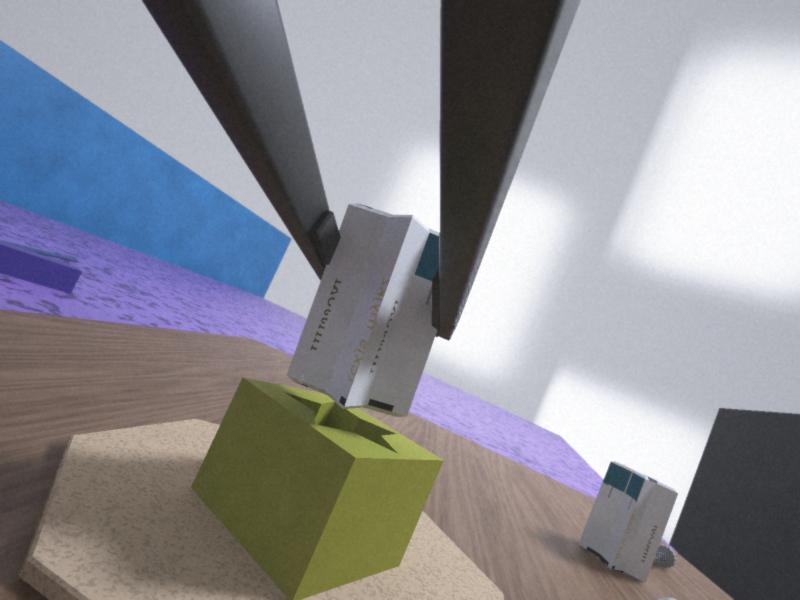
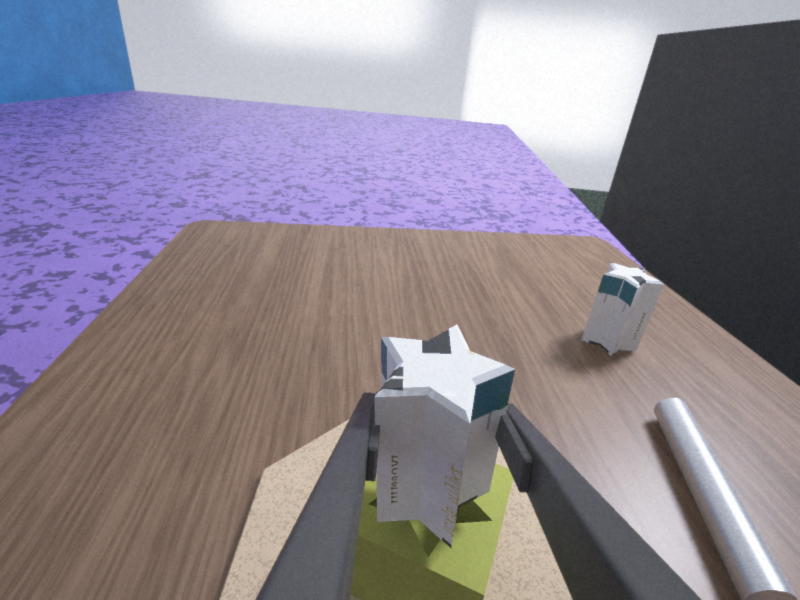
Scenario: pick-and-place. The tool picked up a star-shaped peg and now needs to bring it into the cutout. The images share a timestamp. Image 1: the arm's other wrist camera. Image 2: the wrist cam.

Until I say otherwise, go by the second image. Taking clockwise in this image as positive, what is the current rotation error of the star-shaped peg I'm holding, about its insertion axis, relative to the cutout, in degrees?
-22°
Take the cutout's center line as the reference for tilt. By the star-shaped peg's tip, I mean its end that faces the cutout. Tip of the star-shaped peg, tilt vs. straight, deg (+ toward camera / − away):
-5°
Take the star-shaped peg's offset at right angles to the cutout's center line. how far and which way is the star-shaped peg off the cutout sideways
0.7 mm left
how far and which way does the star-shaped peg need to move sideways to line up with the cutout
0.7 mm right
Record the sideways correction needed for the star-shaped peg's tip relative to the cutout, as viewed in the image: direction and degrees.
Left, 3°
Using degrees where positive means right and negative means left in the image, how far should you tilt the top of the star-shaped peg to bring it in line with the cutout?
3°
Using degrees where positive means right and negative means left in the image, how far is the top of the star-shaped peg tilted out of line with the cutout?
-3°
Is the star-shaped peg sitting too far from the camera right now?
No
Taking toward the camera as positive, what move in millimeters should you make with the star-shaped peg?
-4.2 mm
